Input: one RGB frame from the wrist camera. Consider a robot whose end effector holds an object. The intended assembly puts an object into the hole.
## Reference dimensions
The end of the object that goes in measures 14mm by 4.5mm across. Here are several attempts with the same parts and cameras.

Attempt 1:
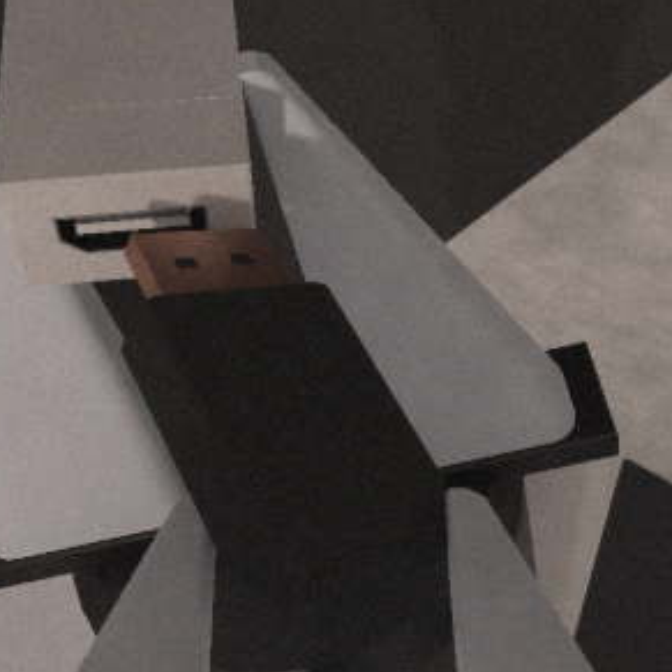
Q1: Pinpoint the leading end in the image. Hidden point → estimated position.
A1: (188, 245)

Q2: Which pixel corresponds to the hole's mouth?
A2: (133, 230)

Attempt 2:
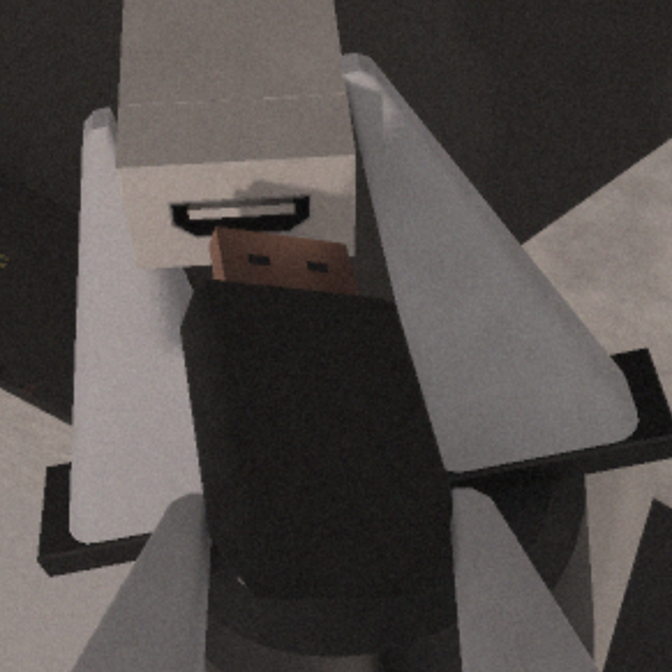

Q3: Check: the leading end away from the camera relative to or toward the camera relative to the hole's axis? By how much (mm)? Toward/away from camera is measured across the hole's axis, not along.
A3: toward, 0.6 mm

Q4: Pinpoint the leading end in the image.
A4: (275, 249)

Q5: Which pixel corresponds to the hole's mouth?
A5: (241, 217)

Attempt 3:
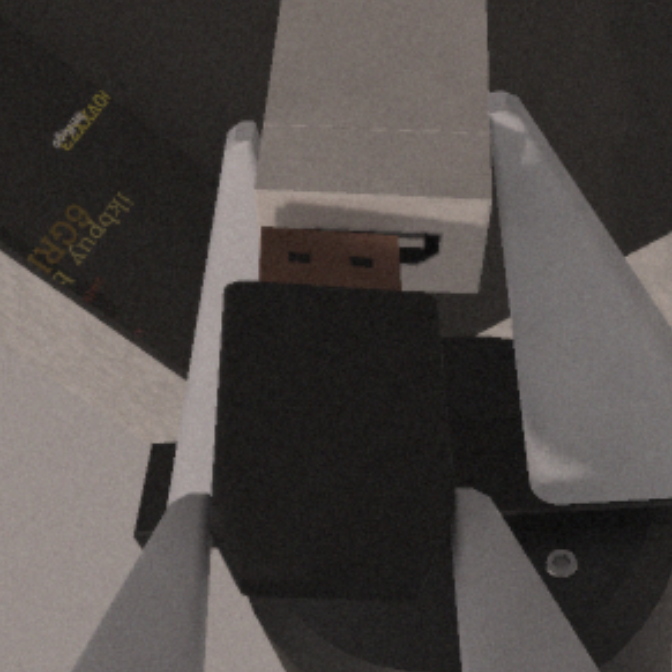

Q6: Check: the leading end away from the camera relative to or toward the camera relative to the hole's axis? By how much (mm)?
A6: toward, 2.7 mm

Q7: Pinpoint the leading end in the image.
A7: (327, 244)

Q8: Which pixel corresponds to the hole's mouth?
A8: (371, 246)

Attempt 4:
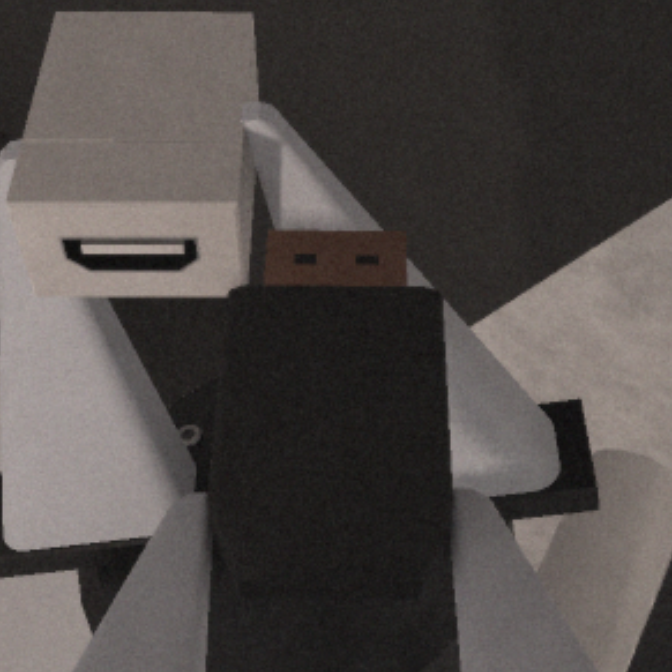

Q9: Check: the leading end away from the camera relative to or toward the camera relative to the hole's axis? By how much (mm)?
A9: toward, 9.3 mm

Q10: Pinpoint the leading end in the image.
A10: (337, 244)

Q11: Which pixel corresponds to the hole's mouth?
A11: (131, 254)

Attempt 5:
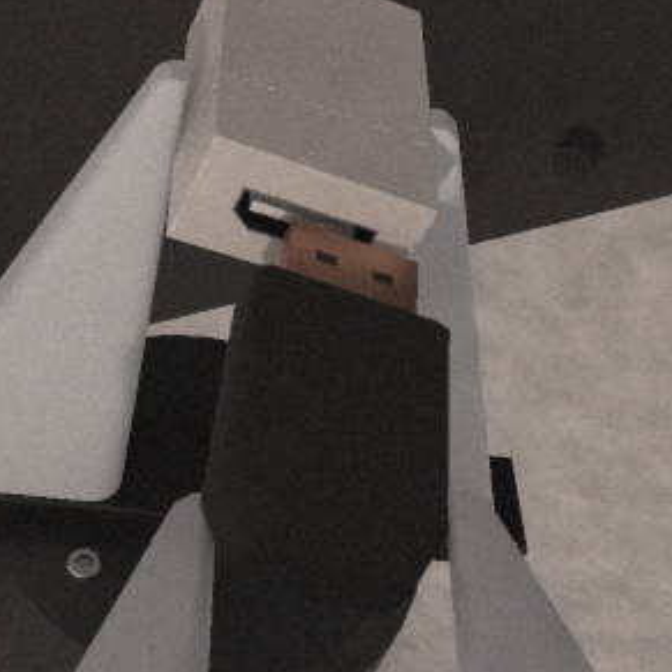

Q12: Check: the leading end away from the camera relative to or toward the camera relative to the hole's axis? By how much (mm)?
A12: away, 3.1 mm

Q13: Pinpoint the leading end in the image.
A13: (348, 253)

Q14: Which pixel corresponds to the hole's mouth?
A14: (302, 226)

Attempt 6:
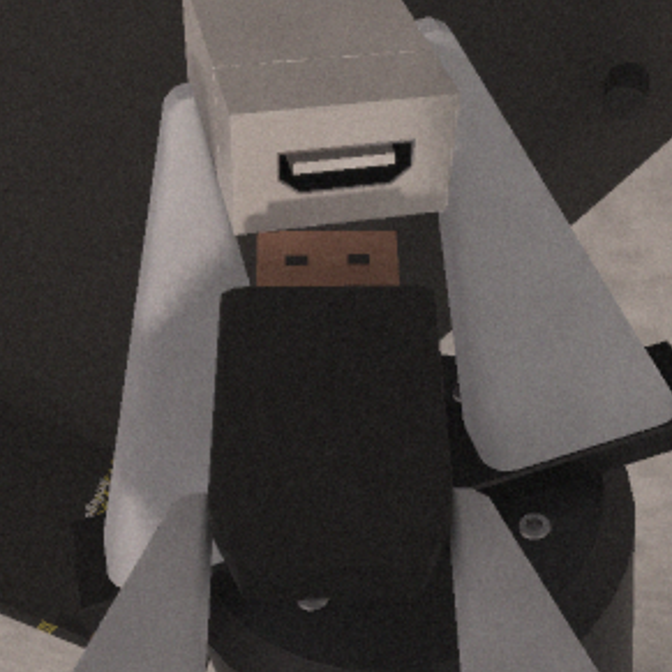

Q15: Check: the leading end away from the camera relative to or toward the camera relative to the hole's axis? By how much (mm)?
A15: away, 2.6 mm

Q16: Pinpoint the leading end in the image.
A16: (327, 244)

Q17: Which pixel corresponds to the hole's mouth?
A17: (346, 167)

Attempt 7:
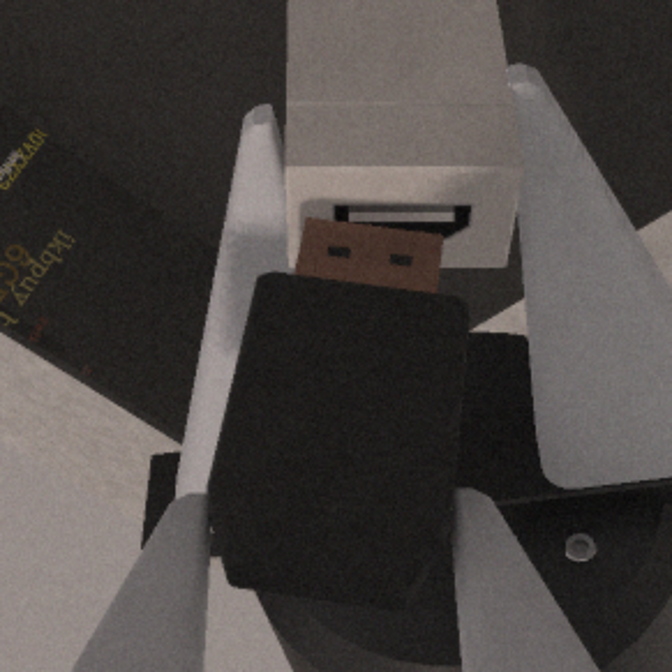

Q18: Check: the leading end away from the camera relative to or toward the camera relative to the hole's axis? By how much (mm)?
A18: toward, 1.8 mm

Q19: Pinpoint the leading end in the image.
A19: (373, 239)

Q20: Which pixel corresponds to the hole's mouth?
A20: (401, 222)

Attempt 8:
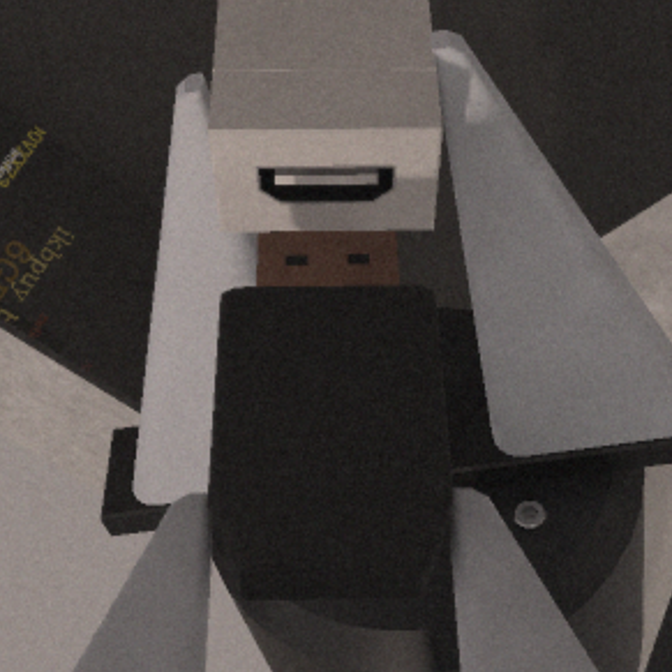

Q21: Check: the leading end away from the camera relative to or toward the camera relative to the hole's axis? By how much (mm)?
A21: 0.0 mm

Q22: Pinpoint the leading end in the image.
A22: (327, 244)

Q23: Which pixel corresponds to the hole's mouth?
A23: (326, 184)
